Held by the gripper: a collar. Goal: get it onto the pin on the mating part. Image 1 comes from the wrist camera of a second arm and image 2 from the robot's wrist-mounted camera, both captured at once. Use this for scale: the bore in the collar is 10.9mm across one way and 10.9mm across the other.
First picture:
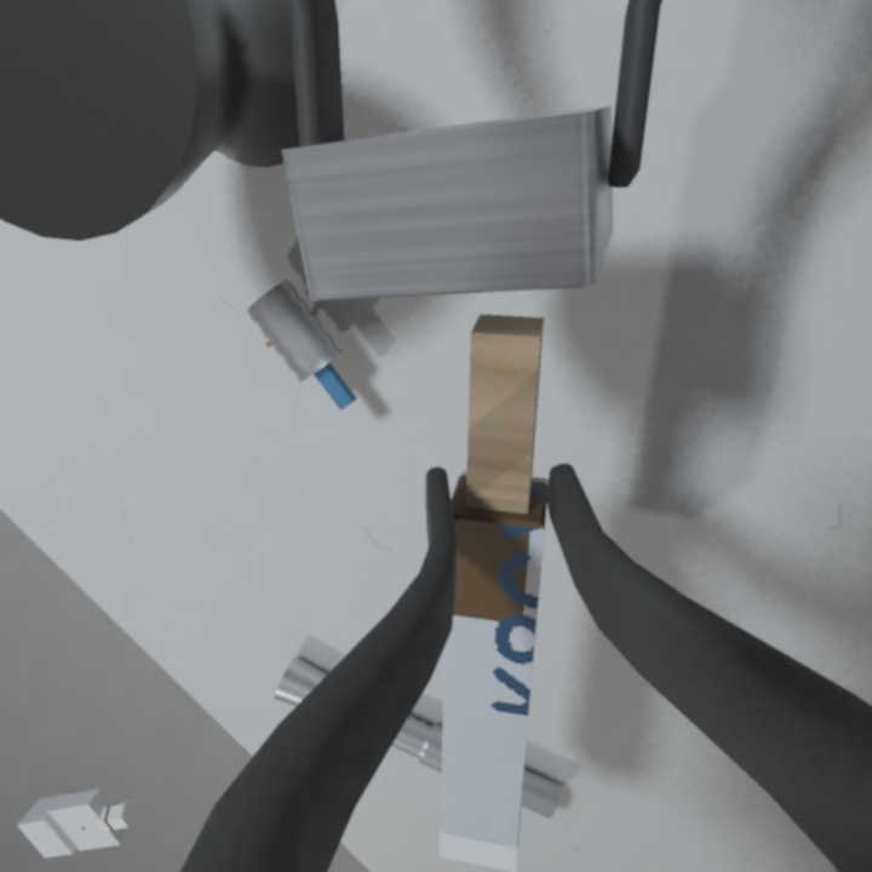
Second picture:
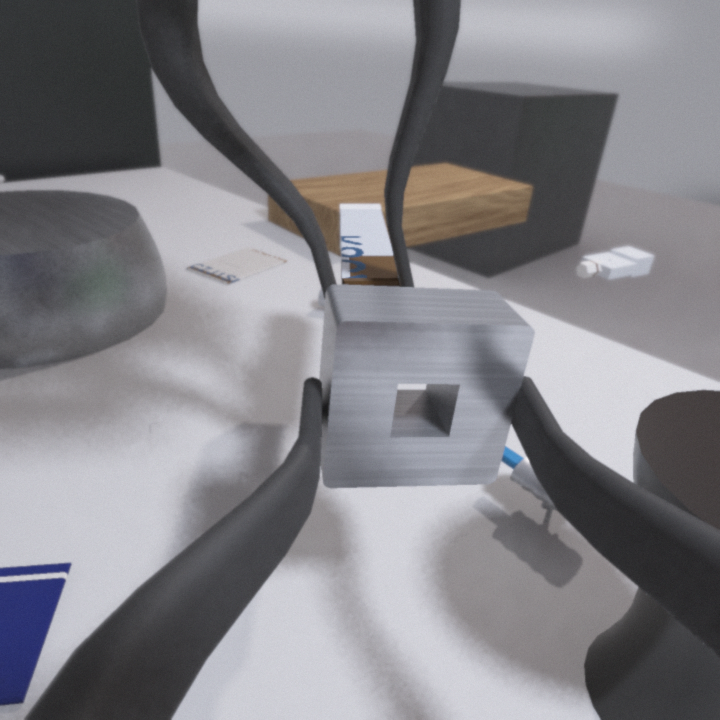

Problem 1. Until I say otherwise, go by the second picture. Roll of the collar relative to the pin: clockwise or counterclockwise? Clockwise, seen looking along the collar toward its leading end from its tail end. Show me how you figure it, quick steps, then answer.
Across its leading end, its midline runs from (320, 364) to (482, 366)
Matched to the pin, that would run from (319, 371) to (483, 360)
So it's rolled about 5° clockwise
Answer: clockwise
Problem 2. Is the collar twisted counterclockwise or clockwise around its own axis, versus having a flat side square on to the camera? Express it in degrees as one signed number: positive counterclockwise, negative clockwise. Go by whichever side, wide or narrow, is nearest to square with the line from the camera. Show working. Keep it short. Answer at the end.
Across its leading end, its midline runs from (320, 364) to (482, 366)
Square to the camera, that would run from (327, 400) to (480, 330)
So it's rolled about 29° clockwise
Answer: -29
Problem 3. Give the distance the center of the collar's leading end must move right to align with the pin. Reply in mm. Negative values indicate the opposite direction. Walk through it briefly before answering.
Leading end at (403, 365), pin at (377, 355)
Gap along the axis ≈ 8.8 mm
Pushed straight on, it lands at (399, 345)
Its miss has a component of 23.2 px right
Scale that way ≈ 4.68 px/mm
Offset = 23.2 / 4.68 = 5.0 mm
Answer: -5.0
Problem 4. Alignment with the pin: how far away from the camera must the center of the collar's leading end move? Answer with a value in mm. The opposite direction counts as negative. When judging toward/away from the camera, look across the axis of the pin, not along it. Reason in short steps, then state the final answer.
The second picture: leading end at (403, 365), pin at (377, 355)
The first picture: leading end at (475, 262), pin at (508, 324)
Let g be the gap along the axis, d the offset away from the second picture's camera, and s the offset to the right in the second picture
s ≈ 5.0 mm
In the second picture it looks 2.6 mm out along the axis: 0.47 g + 0.88 d - 0.04 s = 2.6
In the first picture it looks 7.9 mm out along the axis: 0.96 g + 0.28 d - 0.03 s = 7.9
Solving: g = 8.8 mm, d = -1.5 mm
Answer: 1.5
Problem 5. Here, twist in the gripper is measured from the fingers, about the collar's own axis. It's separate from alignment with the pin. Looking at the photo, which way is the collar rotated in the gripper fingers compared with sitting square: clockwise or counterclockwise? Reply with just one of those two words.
clockwise
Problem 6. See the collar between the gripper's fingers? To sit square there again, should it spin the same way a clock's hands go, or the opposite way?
It should spin the opposite way to a clock's hands, by 5°.
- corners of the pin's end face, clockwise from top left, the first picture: (480, 313), (544, 317), (540, 336), (470, 332)
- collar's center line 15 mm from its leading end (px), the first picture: (464, 139)
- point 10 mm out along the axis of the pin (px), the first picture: (512, 251)
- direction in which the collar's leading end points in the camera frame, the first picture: [0.12, 0.90, 0.41]
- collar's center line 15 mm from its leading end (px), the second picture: (422, 406)
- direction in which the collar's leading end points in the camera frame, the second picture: [-0.15, -0.46, 0.87]
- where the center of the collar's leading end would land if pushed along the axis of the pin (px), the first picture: (473, 327)
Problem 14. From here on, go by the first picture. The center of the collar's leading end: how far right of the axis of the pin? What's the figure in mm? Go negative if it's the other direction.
-4.8
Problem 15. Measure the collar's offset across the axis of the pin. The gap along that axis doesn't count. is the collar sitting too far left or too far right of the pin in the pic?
too far left
